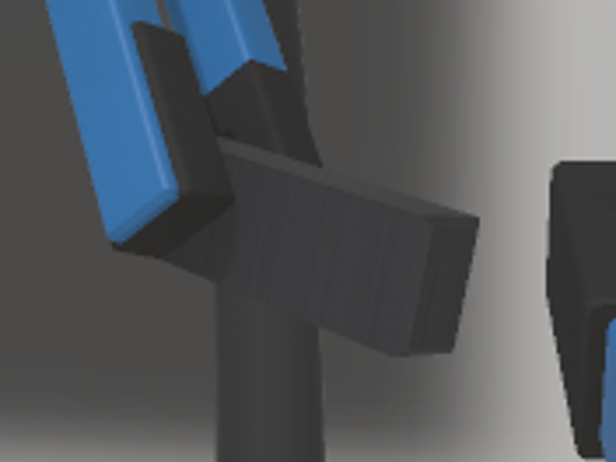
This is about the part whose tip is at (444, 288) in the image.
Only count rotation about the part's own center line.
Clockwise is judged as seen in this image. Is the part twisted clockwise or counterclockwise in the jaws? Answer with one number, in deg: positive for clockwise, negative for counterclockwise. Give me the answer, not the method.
-8

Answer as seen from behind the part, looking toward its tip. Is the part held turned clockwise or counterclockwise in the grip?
Clockwise

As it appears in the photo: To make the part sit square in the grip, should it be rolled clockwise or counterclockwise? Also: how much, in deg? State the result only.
8 degrees clockwise
